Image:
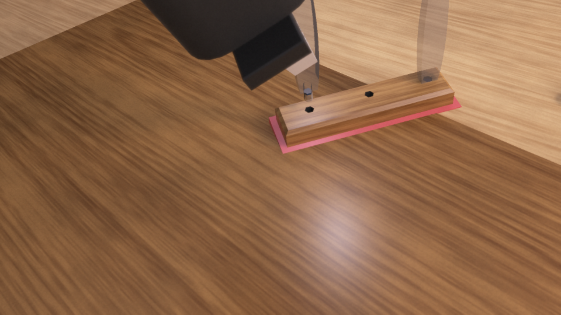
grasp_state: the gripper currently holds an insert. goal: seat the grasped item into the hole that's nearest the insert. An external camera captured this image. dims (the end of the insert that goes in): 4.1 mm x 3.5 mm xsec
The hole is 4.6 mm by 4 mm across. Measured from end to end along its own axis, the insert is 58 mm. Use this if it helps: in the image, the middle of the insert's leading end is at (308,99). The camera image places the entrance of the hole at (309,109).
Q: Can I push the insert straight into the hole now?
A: Yes. It's lined up and straight, so slide it straight in.
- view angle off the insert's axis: 48°
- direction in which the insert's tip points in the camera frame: [0.09, 0.67, 0.74]
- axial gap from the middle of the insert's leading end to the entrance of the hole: 6 mm
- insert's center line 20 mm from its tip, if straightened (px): (305,65)
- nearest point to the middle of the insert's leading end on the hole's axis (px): (308,99)
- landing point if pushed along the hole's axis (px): (309,109)
